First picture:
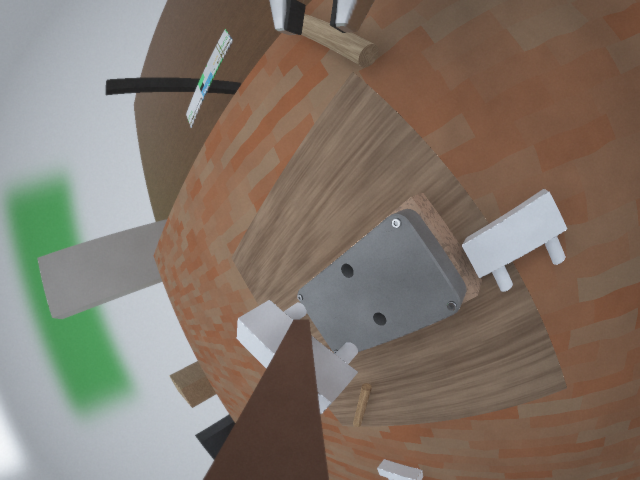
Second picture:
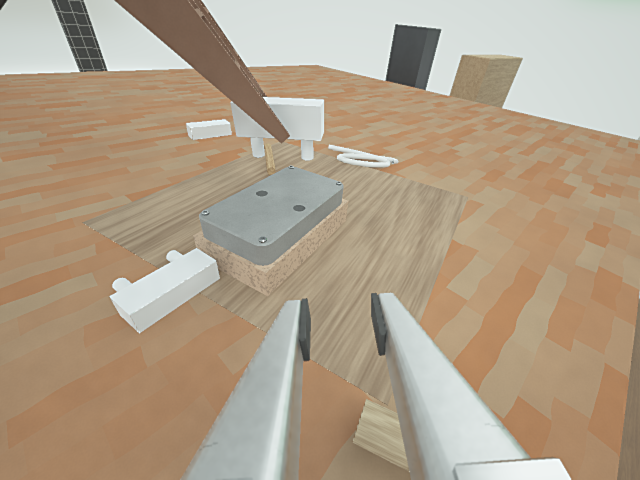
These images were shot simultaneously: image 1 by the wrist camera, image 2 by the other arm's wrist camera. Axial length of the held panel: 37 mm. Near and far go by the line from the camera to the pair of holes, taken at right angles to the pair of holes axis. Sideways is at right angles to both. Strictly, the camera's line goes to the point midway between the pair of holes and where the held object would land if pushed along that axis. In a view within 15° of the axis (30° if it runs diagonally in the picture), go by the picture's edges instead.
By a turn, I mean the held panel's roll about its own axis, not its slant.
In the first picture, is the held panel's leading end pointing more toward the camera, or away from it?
away
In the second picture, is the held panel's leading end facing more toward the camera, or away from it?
away
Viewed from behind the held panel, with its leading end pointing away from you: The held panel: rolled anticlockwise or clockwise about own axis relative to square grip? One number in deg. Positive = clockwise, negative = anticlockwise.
20.7
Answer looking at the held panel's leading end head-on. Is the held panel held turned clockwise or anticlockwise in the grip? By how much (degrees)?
20.7 degrees anticlockwise
